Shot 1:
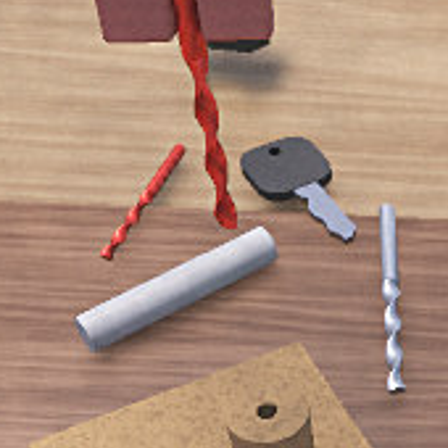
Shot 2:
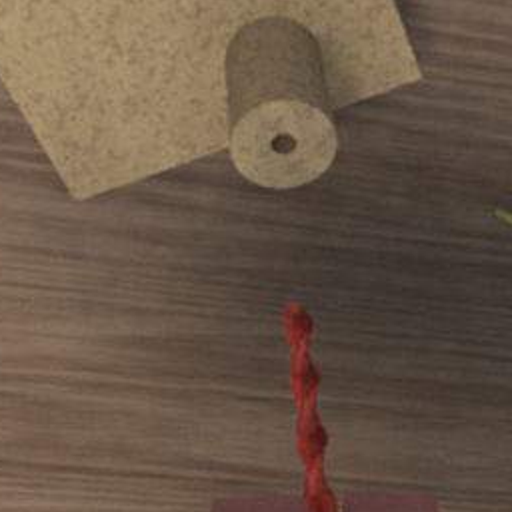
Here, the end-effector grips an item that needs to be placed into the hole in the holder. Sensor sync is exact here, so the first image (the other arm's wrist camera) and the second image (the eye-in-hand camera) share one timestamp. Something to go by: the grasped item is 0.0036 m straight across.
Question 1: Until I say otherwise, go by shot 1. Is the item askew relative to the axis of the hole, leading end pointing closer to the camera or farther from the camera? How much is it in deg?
0 degrees

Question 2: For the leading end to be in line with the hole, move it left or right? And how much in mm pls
right, 0.8 mm

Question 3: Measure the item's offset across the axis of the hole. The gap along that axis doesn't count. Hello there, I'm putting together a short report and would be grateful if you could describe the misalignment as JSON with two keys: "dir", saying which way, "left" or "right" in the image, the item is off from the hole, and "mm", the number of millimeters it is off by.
{"dir": "left", "mm": 0.8}

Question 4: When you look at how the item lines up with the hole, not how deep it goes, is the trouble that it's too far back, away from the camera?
Yes

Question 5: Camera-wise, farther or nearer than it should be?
Farther
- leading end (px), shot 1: (227,224)
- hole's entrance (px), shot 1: (266,410)
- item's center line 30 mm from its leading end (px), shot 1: (193,49)
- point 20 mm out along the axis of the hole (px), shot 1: (252,335)
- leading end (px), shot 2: (297,312)
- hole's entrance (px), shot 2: (283,145)
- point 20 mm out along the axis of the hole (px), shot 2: (293,226)
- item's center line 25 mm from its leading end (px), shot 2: (316,470)
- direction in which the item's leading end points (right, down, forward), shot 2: [-0.10, -0.53, 0.84]
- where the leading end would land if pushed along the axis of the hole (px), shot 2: (276,126)
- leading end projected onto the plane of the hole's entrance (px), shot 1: (260,397)

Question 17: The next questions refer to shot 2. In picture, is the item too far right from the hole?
No
